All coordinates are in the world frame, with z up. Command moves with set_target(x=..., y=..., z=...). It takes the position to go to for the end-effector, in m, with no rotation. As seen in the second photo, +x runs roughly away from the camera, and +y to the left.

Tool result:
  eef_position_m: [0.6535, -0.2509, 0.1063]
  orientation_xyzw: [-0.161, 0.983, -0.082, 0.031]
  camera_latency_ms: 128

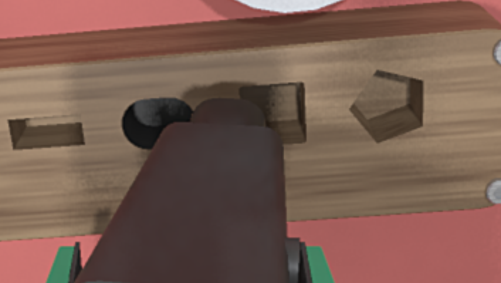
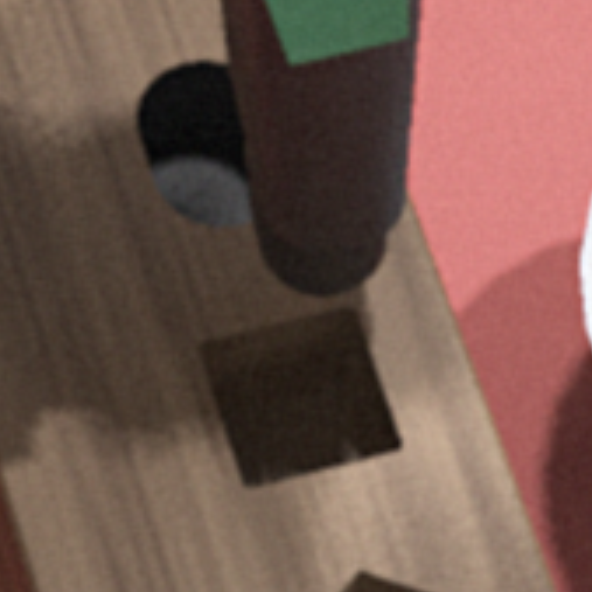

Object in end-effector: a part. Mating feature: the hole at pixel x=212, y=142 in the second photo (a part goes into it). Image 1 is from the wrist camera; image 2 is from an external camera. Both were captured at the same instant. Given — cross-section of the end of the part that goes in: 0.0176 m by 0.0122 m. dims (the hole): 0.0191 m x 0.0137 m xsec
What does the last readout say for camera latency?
128 ms

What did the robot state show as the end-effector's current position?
[0.6535, -0.2509, 0.1063]
